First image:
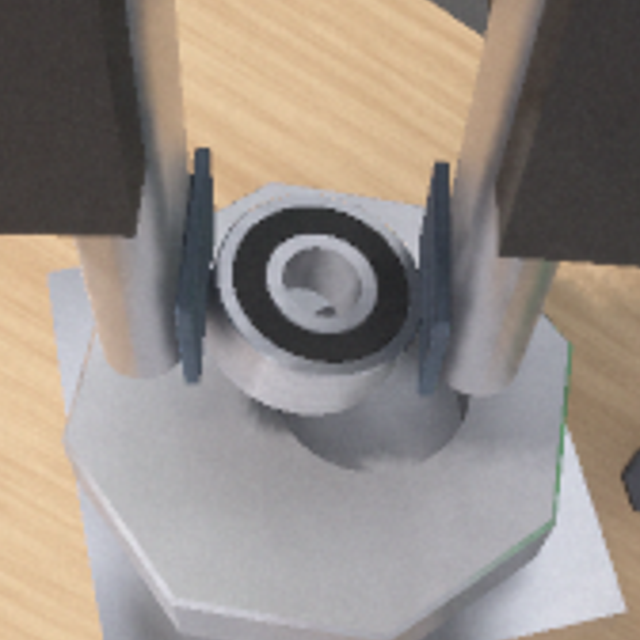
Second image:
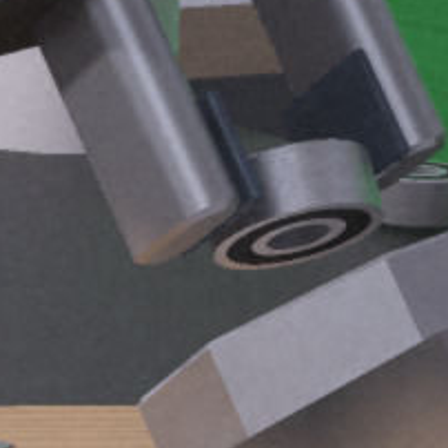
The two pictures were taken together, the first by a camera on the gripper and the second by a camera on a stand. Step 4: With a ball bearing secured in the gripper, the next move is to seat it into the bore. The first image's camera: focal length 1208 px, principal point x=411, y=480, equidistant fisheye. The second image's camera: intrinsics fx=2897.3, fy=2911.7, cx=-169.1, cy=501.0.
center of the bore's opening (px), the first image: x=372, y=382
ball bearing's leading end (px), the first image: x=302, y=321
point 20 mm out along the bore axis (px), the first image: x=385, y=302
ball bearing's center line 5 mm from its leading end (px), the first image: x=312, y=301
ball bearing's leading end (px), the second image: x=298, y=236
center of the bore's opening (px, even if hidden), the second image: x=390, y=295
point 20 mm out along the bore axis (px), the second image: x=331, y=168
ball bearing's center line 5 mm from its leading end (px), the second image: x=290, y=203
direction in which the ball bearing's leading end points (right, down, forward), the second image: [0.20, 0.95, -0.24]
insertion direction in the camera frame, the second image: [0.39, 0.91, -0.15]
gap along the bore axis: 12 mm
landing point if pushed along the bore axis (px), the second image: x=334, y=315
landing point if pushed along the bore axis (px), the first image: x=300, y=369
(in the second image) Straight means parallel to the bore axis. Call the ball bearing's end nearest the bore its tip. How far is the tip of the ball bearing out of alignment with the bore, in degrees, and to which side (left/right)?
10 degrees, left
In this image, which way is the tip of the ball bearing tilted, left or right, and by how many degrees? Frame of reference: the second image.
Left, 10 degrees
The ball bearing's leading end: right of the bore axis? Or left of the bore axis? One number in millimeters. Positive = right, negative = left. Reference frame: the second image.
-8
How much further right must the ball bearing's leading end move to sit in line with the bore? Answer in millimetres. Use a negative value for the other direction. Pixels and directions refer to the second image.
+8
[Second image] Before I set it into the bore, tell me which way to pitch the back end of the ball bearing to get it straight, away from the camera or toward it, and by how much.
Toward the camera by 8°
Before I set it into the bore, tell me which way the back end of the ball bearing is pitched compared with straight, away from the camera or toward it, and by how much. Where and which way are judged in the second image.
Away from the camera by 8°
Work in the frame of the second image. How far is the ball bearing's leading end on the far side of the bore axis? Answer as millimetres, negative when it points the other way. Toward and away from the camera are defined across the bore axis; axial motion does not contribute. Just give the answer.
-5
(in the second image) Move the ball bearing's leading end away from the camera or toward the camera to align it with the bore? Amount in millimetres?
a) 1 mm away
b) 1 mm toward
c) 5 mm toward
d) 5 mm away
d
